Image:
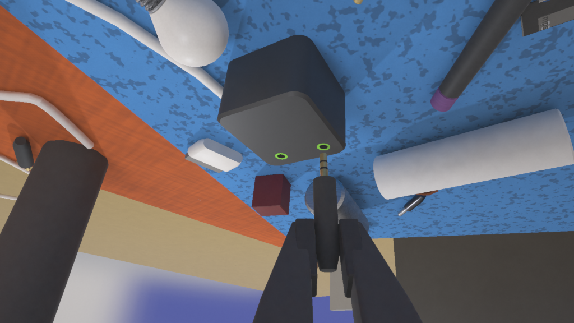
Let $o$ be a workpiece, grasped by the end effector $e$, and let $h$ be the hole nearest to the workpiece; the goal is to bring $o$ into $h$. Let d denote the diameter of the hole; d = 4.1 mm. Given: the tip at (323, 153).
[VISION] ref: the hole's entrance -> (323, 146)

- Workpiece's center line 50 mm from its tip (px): (327, 262)
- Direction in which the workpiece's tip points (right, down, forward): [0.02, -0.87, 0.50]
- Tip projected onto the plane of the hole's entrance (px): (323, 144)
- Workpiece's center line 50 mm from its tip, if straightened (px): (320, 262)

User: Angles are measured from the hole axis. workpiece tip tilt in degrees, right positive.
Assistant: -3

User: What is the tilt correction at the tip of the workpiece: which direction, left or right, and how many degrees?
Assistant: Right, 3°

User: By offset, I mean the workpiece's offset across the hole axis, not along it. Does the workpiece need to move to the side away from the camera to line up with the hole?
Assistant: Yes
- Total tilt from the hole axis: 3°
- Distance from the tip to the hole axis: 2.4 mm
